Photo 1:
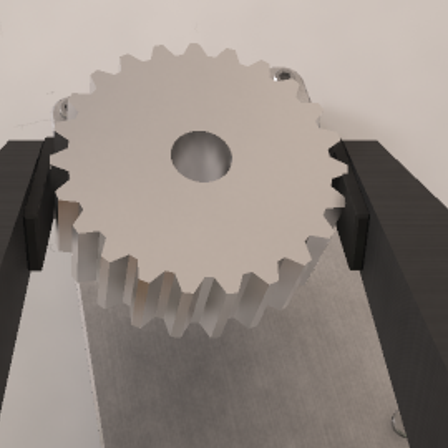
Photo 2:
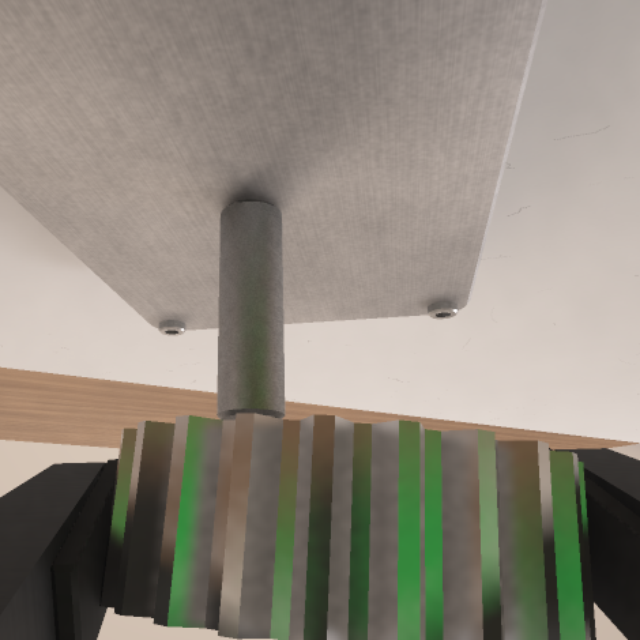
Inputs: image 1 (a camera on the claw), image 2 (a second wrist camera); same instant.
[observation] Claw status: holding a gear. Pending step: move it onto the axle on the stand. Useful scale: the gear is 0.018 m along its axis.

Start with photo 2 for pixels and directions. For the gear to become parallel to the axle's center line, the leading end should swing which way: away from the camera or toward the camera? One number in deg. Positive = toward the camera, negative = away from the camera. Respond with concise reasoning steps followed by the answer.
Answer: If it were straight, the gear would be seen about 82° from end-on
It's seen about 83° from end-on
Its back end leans 83 - 82 = 1° away from the camera, so its leading end points toward the camera
=> -1
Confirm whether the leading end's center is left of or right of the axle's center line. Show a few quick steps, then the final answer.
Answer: Leading end at [340, 455], axle at [250, 419]
Gap along the axis ≈ 5.8 mm
Pushed straight on, it lands at [338, 407]
Its miss has a component of 87.2 px right
Scale that way ≈ 7.79 px/mm
Offset = 87.2 / 7.79 = 11.2 mm
=> right
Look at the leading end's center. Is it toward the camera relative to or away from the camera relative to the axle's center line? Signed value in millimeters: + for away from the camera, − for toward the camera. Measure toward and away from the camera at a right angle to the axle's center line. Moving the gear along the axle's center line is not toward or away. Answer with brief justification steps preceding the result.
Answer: Photo 2: leading end at [340, 455], axle at [250, 419]
Photo 1: leading end at [188, 208], axle at [239, 188]
Let g be the gap along the axis, d the offset away from photo 2's camera, and s the offset to the right in photo 2
s ≈ 11.2 mm
In photo 2 it looks 4.2 mm out along the axis: 0.98 g + 0.18 d - 0.01 s = 4.2
In photo 1 it looks -5.7 mm out along the axis: 0.52 g + 0.82 d - 0.22 s = -5.7
Solving: g = 5.8 mm, d = -7.6 mm
=> -7.6
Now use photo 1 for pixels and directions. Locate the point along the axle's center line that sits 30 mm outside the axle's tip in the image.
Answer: [256, 100]
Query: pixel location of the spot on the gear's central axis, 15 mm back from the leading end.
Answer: [199, 166]
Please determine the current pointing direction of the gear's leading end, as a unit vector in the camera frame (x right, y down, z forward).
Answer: [-0.12, 0.58, 0.81]
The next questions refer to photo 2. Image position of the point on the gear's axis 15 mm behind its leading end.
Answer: [335, 589]
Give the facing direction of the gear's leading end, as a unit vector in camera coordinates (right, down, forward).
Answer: [0.08, -0.95, 0.31]
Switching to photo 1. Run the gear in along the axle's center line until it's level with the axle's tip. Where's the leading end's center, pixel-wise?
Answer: [187, 223]
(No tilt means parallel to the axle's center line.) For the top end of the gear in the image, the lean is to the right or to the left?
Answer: right
